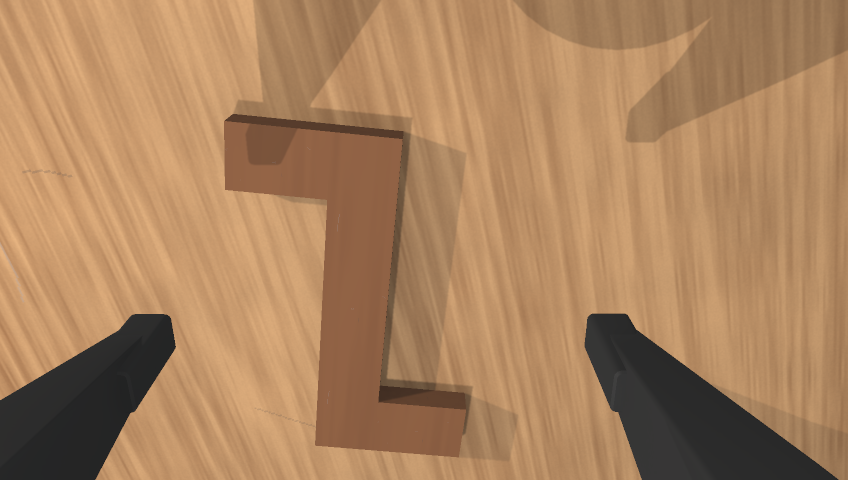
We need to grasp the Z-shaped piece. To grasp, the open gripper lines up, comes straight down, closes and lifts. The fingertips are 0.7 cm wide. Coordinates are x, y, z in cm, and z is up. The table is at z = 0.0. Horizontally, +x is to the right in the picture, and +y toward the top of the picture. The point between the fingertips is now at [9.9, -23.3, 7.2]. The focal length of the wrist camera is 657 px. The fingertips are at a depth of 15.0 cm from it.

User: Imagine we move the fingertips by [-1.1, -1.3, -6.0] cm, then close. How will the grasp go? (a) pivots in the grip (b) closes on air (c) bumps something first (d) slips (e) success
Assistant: b

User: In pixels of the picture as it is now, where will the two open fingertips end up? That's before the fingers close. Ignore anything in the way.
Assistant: [210, 269] and [503, 269]

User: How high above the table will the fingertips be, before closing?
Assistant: 1.2 cm
